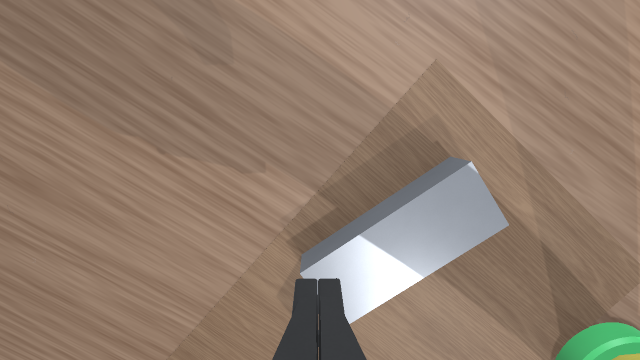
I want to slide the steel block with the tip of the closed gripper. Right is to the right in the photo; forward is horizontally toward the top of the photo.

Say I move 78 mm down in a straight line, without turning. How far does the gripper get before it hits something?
All the way
